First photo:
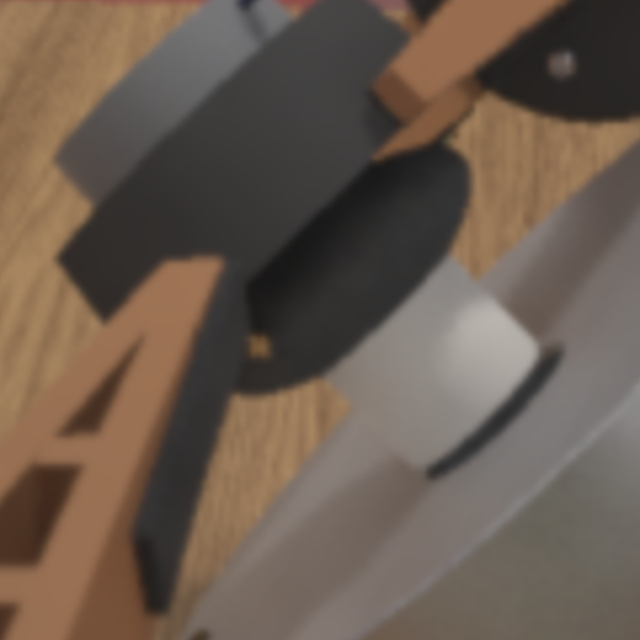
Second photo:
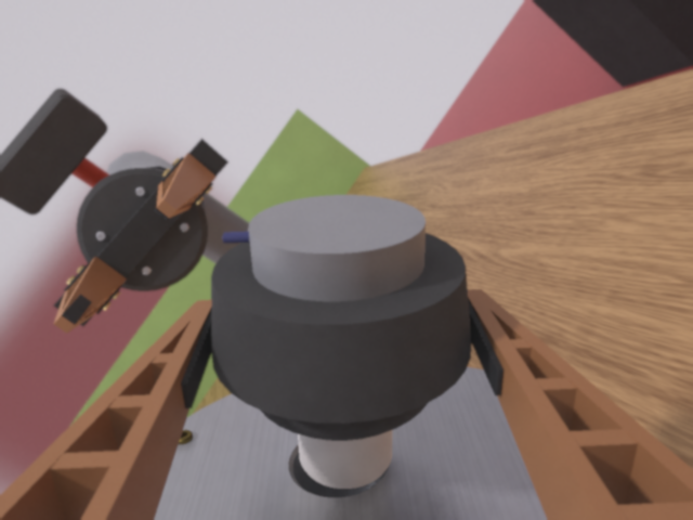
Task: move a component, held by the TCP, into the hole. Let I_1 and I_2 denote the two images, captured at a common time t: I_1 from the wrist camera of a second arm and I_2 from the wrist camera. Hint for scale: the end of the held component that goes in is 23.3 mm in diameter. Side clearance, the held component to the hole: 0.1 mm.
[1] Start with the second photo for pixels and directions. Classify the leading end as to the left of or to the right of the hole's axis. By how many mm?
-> right, 1.9 mm

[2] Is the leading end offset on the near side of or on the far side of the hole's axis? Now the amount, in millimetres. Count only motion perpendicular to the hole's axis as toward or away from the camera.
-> near side, 0.1 mm

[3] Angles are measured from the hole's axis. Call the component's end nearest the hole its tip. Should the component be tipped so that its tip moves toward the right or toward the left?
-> Its tip should move toward the right.

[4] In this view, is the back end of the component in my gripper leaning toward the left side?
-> No

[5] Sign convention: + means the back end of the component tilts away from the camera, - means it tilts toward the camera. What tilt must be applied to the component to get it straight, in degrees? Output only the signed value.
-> +3

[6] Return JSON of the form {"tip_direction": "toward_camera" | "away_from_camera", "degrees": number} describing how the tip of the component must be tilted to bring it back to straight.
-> {"tip_direction": "toward_camera", "degrees": 3}
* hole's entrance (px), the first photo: (494, 410)
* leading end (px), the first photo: (478, 409)
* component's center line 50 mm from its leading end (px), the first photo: (214, 135)
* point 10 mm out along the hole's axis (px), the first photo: (442, 357)
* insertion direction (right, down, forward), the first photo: [0.68, 0.72, 0.14]
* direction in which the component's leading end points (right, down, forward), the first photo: [0.68, 0.72, 0.09]
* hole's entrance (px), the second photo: (338, 459)
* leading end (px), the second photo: (346, 454)
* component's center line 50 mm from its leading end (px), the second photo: (339, 273)
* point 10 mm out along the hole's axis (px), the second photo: (336, 426)
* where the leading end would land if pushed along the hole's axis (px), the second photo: (346, 459)
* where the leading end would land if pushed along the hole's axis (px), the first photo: (485, 416)
